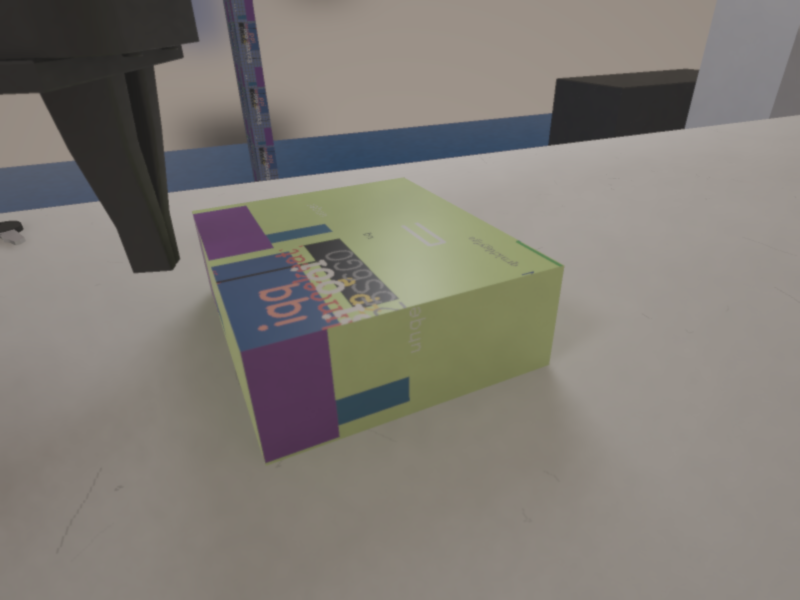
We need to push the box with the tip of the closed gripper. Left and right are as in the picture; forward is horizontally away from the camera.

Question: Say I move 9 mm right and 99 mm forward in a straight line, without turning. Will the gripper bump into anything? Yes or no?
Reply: Yes
